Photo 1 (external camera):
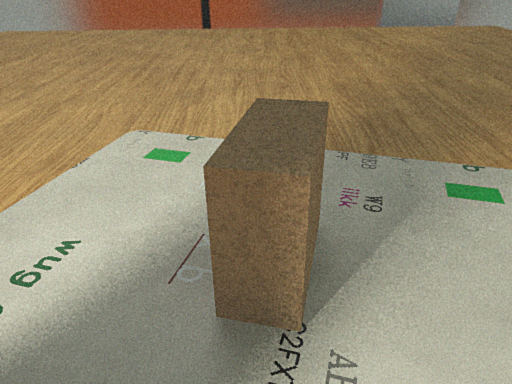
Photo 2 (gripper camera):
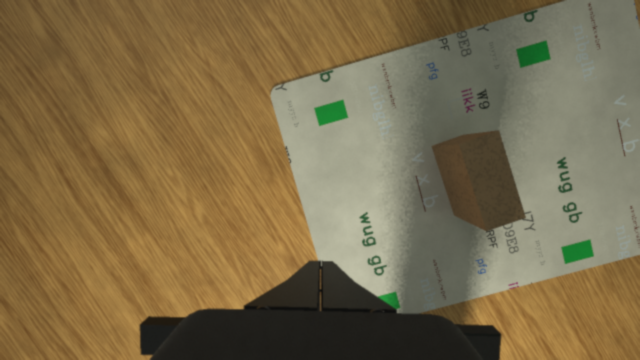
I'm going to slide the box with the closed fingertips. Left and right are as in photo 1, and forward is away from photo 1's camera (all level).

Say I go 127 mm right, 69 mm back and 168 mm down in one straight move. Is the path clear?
No
